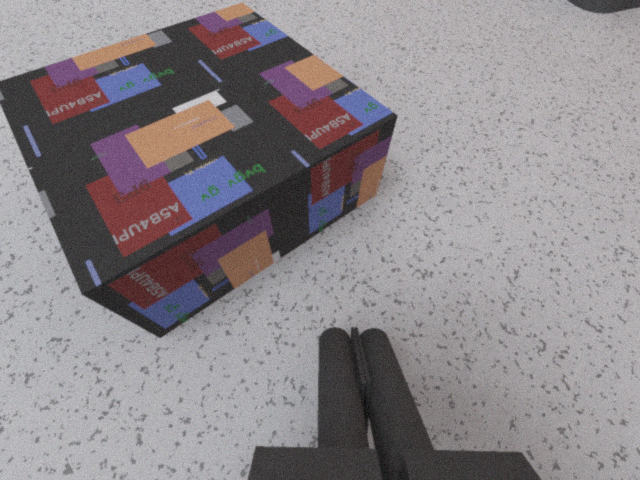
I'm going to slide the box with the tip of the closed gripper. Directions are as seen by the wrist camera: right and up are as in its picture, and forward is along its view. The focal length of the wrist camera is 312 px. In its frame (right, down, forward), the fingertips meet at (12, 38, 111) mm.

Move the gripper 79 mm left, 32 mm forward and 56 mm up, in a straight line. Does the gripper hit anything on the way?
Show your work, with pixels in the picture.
Path of the gripper's tip: (353, 347) to (174, 200)
Height above the table: 8 mm to 8 mm
After 40 mm, a finger hits the box at (243, 266).
Answer: Yes
